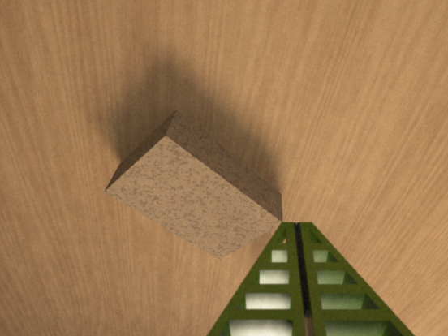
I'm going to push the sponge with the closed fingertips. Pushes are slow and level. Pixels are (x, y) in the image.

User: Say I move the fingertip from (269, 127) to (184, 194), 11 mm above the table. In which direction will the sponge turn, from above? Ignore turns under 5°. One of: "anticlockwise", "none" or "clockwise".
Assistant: anticlockwise
